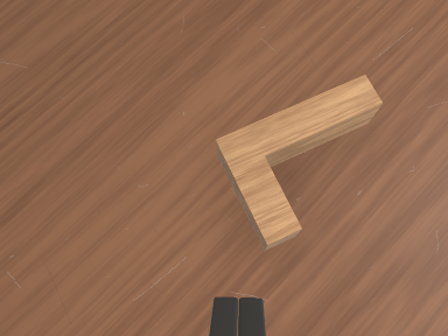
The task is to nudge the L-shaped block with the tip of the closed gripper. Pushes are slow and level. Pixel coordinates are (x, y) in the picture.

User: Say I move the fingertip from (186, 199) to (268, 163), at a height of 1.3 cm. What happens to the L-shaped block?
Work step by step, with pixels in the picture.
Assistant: In the picture, it goes mostly right.
The center of mass is at (286, 153).
The push's line passes through the center of mass.
Pushing right, through the center of mass, slides it with almost no turn.
Answer: It slides along with almost no turn.
